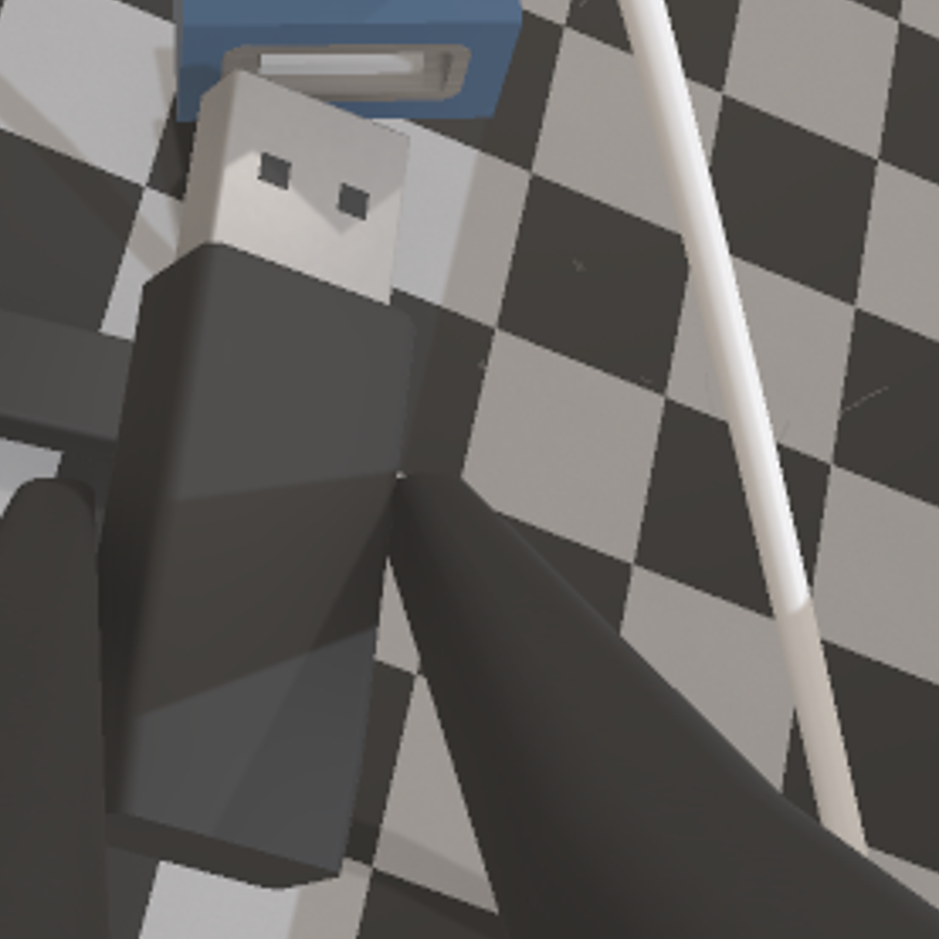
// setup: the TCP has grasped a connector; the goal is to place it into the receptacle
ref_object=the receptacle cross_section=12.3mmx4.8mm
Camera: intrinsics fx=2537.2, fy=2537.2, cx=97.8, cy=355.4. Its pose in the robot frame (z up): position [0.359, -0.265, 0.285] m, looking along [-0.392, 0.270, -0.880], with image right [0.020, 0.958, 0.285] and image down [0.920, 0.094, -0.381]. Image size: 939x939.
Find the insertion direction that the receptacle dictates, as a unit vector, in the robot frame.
[-1.00, 0.00, 0.02]
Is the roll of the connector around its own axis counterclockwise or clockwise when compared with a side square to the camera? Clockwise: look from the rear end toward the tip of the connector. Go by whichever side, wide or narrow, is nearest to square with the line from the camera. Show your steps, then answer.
Across its tip, its midline runs from (218, 79) to (392, 148)
Square to the camera, that would run from (205, 100) to (408, 128)
So it's rolled about 27° clockwise
Final answer: clockwise
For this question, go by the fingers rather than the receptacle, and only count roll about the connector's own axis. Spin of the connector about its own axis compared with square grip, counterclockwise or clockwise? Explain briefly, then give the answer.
Across its tip, its midline runs from (218, 79) to (392, 148)
Square in the fingers, that would run from (206, 100) to (408, 129)
So it's rolled about 26° clockwise
Final answer: clockwise
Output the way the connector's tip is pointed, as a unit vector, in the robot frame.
[-0.98, 0.17, 0.05]
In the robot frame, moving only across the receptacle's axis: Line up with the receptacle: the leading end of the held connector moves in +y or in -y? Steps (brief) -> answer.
Move right ≈ 2.3 mm, along [0.01, 0.92, 0.39]
Move away from the camera ≈ -1.9 mm, along [-0.01, 0.39, -0.92]
y: 2.3 × 0.92 + -1.9 × 0.39 = 1.4 mm
Final answer: +y
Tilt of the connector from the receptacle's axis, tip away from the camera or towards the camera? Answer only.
away
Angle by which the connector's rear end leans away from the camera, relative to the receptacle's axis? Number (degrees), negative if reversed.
-2
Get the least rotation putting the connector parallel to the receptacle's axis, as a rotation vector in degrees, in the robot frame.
[0, -2, 10]
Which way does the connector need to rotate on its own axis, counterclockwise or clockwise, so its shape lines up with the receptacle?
counterclockwise
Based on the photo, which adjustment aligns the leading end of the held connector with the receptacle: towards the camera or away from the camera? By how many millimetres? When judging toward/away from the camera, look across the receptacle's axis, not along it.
towards, 1.9 mm
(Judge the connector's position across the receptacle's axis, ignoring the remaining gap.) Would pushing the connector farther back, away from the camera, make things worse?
Yes
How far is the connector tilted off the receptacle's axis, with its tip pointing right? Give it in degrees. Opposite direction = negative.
10
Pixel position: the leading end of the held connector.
(306, 114)
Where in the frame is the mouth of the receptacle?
(343, 73)
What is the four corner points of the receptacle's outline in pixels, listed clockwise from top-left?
(240, 54), (454, 51), (443, 91), (235, 94)
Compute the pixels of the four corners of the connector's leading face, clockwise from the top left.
(200, 93), (237, 64), (413, 135), (372, 162)
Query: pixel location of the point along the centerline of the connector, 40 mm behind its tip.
(210, 773)
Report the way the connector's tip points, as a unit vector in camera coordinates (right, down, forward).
[0.16, -0.91, 0.39]
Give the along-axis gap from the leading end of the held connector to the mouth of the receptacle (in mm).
1.6 mm
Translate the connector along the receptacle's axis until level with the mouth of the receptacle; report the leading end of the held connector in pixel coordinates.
(305, 91)
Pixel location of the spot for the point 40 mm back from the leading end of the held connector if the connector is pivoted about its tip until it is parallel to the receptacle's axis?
(341, 786)
